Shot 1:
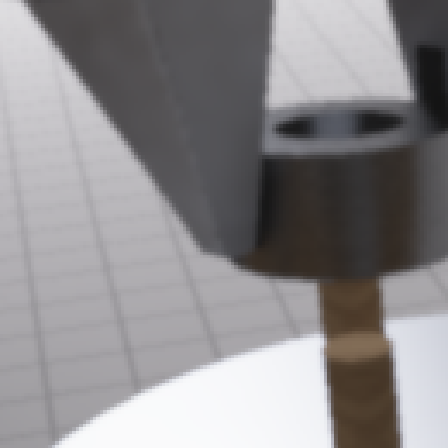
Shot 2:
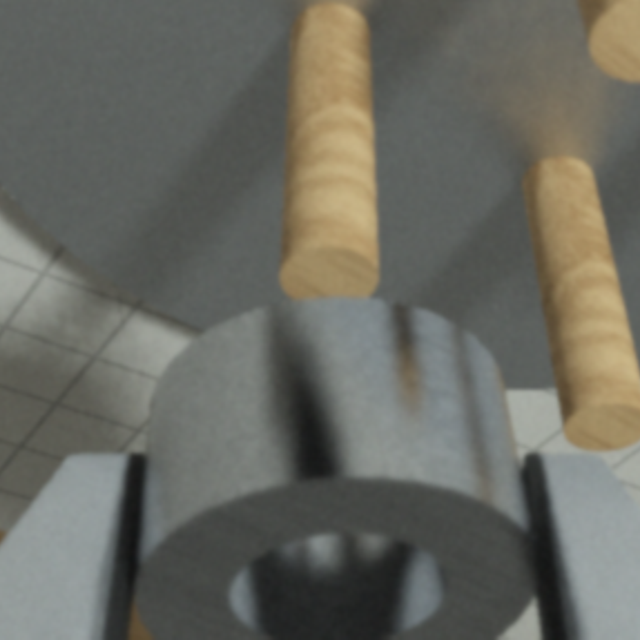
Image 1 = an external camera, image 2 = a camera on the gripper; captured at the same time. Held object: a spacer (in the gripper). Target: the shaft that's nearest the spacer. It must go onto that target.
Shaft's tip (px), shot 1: [357, 346]
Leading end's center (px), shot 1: [349, 246]
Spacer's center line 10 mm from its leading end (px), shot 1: [344, 183]
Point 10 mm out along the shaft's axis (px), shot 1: [351, 287]
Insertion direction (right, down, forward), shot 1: [0.05, 0.91, 0.41]
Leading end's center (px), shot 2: [328, 411]
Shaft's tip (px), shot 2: [329, 278]
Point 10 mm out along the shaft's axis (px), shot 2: [328, 352]
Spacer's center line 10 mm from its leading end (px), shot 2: [333, 501]
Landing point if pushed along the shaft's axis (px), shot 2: [328, 281]
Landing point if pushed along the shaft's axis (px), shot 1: [359, 347]

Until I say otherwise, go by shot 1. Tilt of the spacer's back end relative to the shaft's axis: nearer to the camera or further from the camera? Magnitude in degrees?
4° further

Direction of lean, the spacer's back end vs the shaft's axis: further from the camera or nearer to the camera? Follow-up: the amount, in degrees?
4° further
